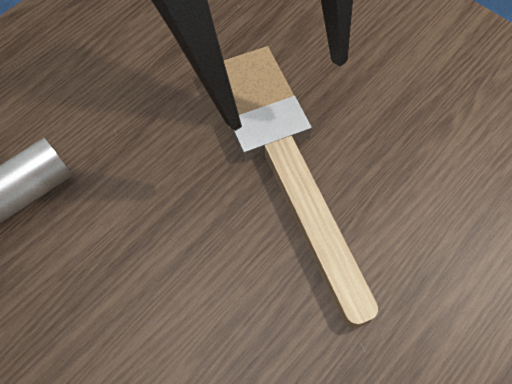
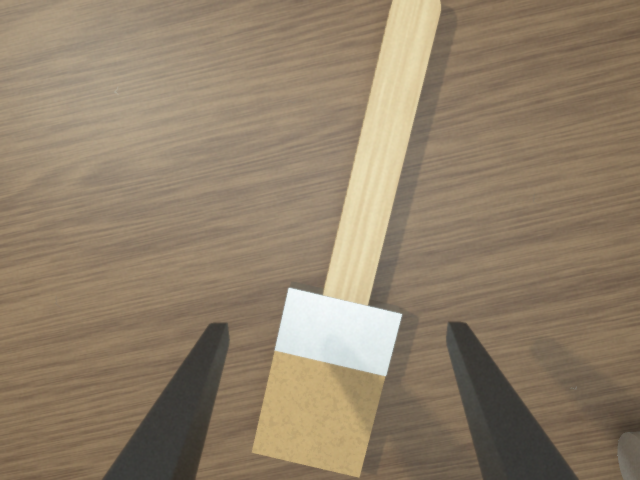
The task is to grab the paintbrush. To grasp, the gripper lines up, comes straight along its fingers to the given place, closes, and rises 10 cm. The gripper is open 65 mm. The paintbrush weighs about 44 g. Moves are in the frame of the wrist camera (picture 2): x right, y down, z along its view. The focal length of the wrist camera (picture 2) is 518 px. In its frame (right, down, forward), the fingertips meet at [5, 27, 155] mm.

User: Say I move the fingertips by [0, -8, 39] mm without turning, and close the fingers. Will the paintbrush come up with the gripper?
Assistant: No.

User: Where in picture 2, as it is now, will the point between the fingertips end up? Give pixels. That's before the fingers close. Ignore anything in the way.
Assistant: [334, 291]

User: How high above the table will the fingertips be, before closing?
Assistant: 22 mm

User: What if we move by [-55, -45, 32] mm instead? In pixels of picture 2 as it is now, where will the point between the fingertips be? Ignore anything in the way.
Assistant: [181, 191]

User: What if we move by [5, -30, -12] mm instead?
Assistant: [357, 228]

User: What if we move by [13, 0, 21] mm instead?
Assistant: [373, 320]

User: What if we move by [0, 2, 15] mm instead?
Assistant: [335, 328]

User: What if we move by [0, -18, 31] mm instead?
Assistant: [334, 266]

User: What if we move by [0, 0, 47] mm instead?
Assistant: [333, 309]
